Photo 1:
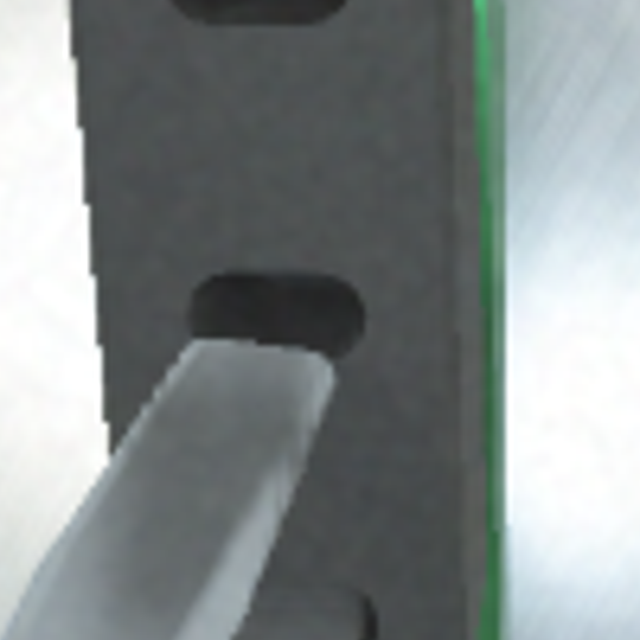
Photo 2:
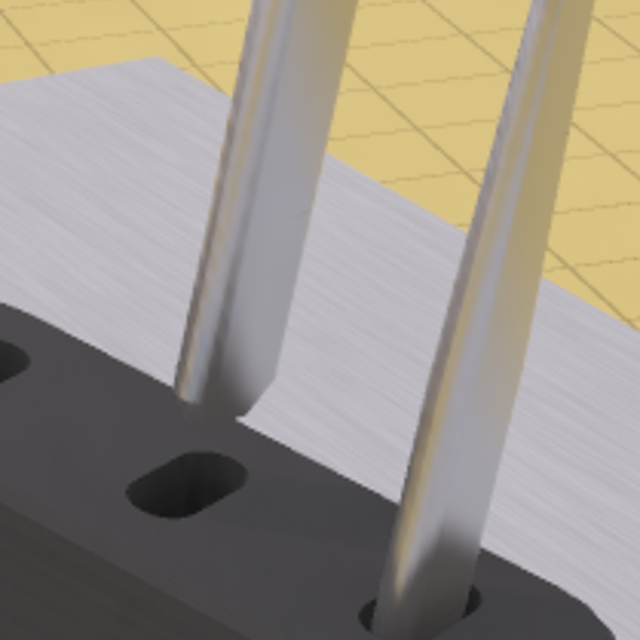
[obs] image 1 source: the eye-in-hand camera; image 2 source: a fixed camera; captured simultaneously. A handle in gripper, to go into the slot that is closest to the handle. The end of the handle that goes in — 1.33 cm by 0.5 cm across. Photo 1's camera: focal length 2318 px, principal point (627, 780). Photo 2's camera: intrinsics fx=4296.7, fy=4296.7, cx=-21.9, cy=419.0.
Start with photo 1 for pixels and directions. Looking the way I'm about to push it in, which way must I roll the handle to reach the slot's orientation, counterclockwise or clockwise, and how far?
Counterclockwise, 8°.

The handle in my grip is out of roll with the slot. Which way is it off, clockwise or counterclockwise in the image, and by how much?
Clockwise, by 8°.

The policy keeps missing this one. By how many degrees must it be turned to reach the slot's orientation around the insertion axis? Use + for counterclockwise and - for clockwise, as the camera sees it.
8°

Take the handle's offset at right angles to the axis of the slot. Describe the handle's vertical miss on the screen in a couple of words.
Too far down

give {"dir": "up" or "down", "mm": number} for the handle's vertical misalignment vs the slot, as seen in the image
{"dir": "down", "mm": 1.9}
